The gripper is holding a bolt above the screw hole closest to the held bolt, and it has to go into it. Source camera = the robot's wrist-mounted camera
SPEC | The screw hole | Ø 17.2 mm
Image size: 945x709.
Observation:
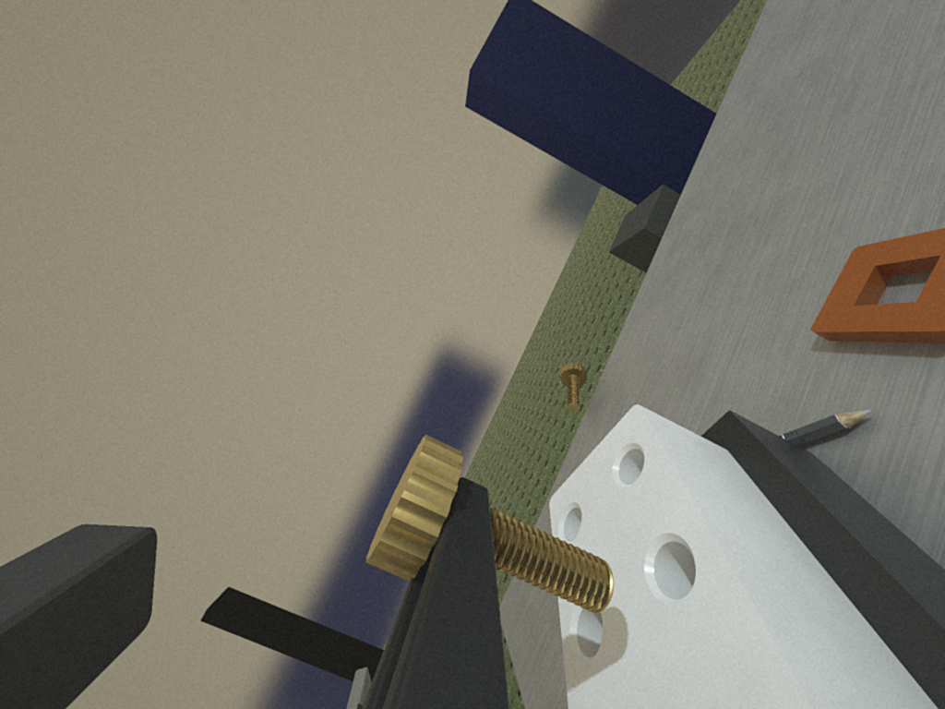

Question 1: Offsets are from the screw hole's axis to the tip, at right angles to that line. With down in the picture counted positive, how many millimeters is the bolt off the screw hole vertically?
14.0 mm
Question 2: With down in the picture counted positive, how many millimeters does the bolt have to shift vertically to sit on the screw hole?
-14.0 mm
